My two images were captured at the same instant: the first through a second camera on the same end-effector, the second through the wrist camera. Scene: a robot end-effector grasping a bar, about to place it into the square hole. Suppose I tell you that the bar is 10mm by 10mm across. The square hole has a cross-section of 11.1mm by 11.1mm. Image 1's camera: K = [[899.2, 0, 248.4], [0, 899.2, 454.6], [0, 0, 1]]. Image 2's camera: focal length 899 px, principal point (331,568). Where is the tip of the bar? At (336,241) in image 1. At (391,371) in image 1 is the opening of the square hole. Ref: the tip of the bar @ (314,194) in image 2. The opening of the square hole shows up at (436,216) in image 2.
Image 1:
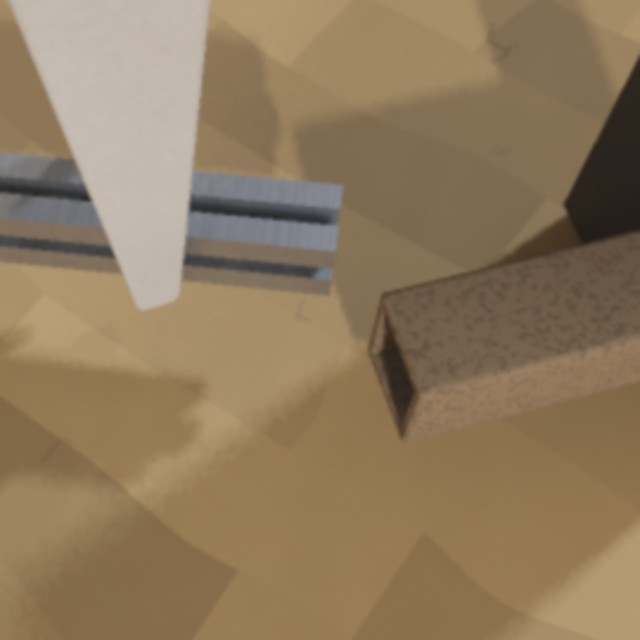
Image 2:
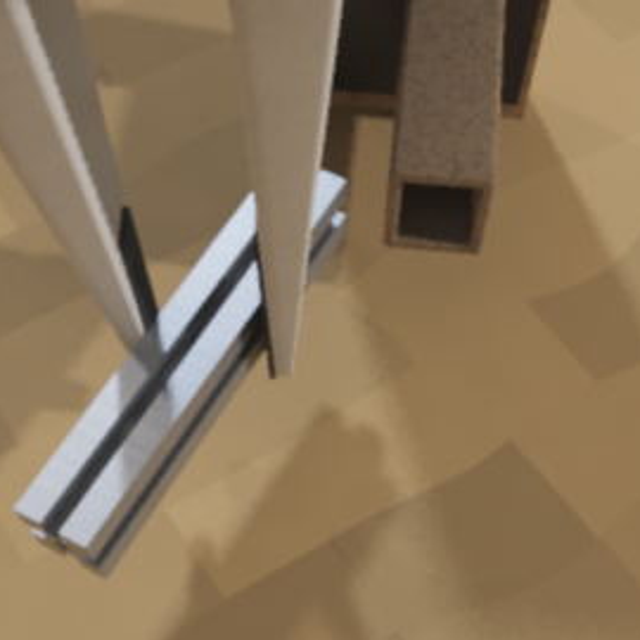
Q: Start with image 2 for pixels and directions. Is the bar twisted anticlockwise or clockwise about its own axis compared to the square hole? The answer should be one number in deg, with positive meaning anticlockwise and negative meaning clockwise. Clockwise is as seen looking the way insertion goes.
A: 0.6
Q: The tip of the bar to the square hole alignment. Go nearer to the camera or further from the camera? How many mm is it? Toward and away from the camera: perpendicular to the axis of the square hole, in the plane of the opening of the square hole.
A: further, 4 mm
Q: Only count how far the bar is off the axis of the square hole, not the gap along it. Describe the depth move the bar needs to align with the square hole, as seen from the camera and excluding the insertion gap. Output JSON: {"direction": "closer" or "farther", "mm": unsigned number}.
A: {"direction": "farther", "mm": 4}
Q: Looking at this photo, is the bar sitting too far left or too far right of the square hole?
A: It's sitting too far left.
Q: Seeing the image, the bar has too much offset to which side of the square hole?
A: The left
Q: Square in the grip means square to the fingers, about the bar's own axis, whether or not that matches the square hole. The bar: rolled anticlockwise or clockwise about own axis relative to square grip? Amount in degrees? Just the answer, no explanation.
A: anticlockwise, 0.2°
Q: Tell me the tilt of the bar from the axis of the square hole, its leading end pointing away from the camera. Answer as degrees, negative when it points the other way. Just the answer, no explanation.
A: -1.5
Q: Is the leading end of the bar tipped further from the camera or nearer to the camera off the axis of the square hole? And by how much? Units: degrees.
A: nearer, 1.5°
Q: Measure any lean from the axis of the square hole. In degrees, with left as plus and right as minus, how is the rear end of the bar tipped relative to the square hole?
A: +23.0°
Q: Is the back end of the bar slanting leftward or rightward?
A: It slants leftward.
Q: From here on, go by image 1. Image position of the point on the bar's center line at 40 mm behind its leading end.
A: (32,211)
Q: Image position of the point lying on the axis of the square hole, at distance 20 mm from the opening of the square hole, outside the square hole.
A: (239,410)
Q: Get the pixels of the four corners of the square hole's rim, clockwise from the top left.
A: (383,311), (413,389), (399,427), (372,354)
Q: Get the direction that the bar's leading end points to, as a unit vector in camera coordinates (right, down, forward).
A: [0.99, 0.11, -0.06]
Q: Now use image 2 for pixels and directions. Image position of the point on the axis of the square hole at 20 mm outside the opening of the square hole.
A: (428,329)
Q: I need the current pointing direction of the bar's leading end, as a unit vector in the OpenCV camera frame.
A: [0.48, -0.81, 0.32]
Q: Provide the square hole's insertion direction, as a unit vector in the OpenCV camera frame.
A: [0.10, -0.92, 0.38]
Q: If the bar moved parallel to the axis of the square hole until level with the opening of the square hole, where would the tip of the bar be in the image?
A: (315,183)
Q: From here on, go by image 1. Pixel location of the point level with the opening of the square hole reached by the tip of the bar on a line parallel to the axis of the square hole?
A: (352,238)
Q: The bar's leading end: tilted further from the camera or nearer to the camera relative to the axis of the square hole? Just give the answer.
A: nearer
